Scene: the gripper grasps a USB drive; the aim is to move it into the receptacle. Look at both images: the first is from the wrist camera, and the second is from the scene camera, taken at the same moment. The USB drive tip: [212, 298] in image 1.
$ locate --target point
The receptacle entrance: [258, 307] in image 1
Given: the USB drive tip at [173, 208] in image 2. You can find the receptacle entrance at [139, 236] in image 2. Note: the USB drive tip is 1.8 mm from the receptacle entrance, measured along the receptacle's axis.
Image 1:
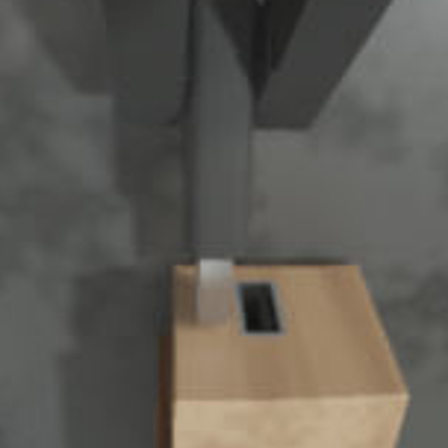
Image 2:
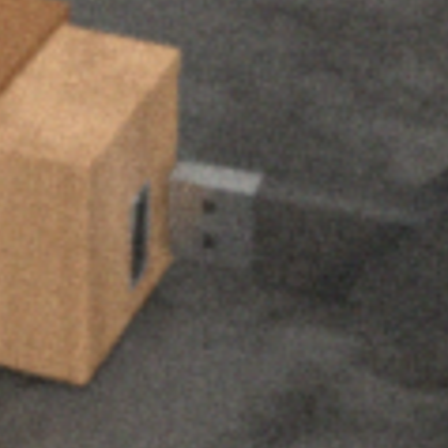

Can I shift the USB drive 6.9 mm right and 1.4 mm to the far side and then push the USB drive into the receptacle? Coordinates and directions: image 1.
Not yet. Tilt the USB drive's tail end 2 degrees to the far side, pivoting on its tip. Then make that move, and push it straight in.
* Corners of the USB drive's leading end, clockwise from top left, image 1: [195, 275], [224, 274], [230, 324], [197, 325]
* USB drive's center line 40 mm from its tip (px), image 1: [219, 32]
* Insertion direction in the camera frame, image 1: [-0.03, 0.94, 0.35]
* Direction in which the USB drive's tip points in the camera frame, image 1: [0.00, 0.92, 0.39]
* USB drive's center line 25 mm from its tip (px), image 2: [361, 242]
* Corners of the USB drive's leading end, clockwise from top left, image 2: [178, 159], [179, 238], [167, 256], [167, 177]
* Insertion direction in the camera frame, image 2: [-0.93, -0.22, 0.30]
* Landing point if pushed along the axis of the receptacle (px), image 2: [159, 205]
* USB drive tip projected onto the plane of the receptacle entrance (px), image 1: [211, 309]

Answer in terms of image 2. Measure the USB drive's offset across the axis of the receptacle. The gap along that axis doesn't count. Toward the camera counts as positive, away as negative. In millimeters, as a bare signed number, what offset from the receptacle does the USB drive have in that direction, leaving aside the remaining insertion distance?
-5.4

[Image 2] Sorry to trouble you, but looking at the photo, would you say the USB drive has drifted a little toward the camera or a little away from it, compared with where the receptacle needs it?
away

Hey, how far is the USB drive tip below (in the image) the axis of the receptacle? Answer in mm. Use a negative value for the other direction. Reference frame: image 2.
-4.5
